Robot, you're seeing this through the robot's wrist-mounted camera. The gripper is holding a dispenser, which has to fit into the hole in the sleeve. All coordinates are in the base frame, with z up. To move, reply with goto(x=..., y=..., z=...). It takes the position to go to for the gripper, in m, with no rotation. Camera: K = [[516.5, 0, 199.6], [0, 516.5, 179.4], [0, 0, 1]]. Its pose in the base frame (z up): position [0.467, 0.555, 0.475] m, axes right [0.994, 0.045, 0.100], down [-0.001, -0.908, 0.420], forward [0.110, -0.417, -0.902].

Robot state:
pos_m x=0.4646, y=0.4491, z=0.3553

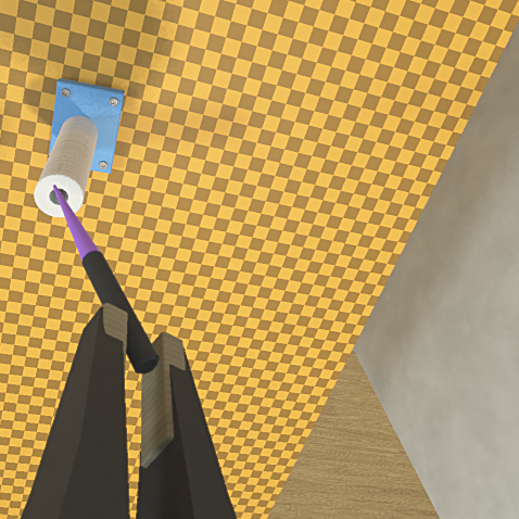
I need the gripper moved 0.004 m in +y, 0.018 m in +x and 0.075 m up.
goto(x=0.4826, y=0.4531, z=0.4303)
